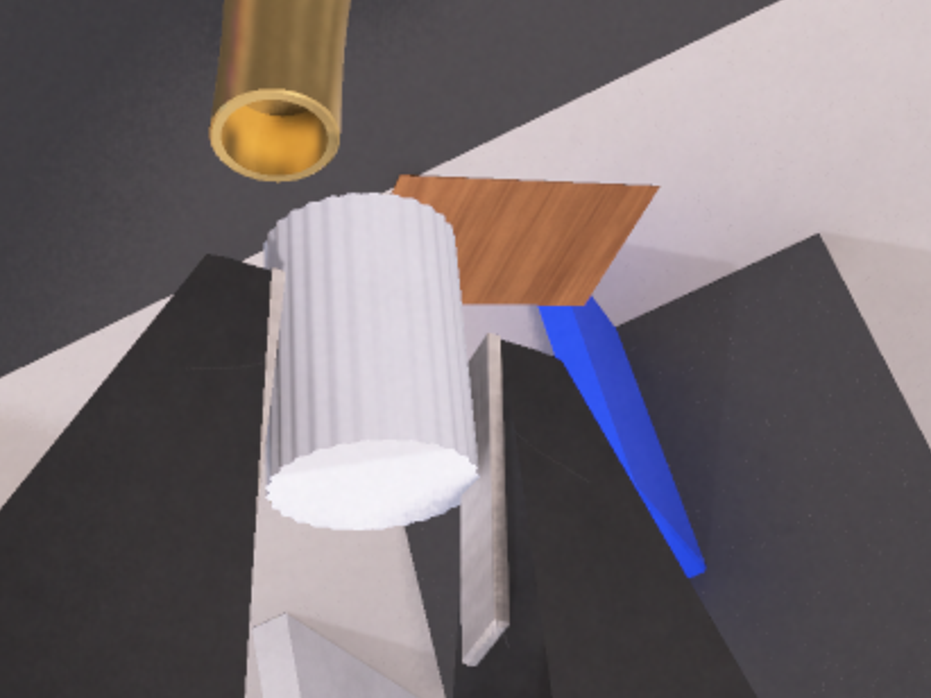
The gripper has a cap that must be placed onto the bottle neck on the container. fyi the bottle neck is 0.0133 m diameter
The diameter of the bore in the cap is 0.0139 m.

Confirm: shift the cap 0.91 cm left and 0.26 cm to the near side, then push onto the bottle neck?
No. Tilt the cap's tail end 5° left and 9° to the near side, pivoting on its leading end. Then make that move, and push it straight on.
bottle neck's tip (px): (274, 138)
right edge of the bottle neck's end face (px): (339, 141)
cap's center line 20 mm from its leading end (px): (370, 438)
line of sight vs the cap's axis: 58°
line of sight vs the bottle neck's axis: 45°
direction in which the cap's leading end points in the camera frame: [-0.09, -0.75, 0.66]
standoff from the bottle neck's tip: 1.16 cm
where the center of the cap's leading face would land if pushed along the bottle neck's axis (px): (362, 160)
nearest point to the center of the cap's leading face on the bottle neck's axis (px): (267, 224)
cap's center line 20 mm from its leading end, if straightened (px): (354, 420)
